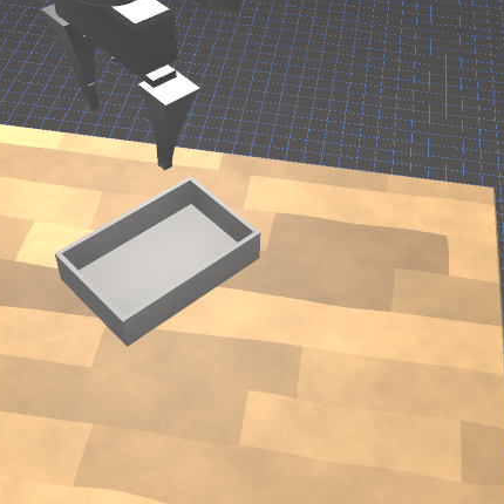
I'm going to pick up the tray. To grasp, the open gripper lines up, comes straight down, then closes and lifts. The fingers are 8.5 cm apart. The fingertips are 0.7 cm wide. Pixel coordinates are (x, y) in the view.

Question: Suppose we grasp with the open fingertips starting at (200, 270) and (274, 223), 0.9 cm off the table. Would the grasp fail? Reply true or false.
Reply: false
